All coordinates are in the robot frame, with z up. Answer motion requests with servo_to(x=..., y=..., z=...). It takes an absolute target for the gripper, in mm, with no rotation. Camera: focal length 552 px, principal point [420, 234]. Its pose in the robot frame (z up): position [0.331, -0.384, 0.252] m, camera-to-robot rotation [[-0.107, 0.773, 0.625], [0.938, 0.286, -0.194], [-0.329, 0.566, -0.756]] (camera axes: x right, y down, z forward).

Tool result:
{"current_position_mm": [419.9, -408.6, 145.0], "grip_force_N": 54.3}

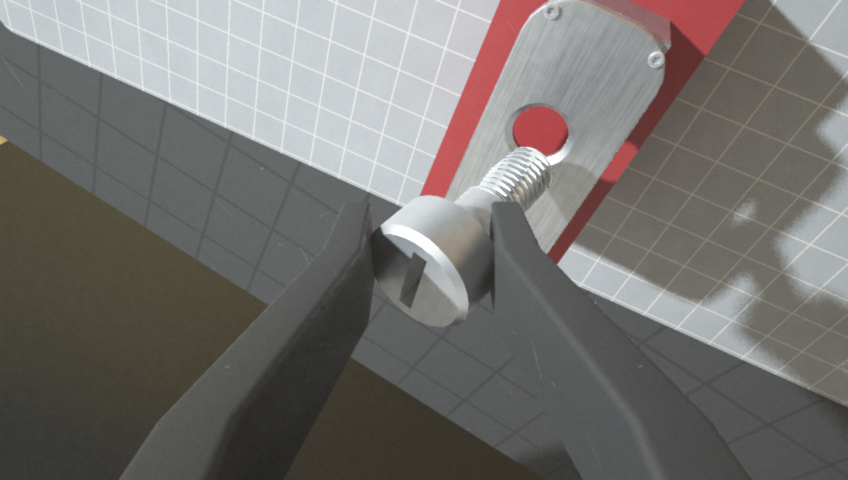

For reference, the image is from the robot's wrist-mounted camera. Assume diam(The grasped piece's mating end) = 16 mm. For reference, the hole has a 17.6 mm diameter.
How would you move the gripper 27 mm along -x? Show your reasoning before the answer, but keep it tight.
Now at [419.9, -408.6, 145.0]
Move by [-27.0, 0.0, 0.0]
x: 419.9 - 27.0 = 392.9
y: -408.6 + 0.0 = -408.6
z: 145.0 + 0.0 = 145.0
So: servo_to(x=392.9, y=-408.6, z=145.0)
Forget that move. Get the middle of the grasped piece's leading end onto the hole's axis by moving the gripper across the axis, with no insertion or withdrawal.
servo_to(x=414.9, y=-409.5, z=145.0)
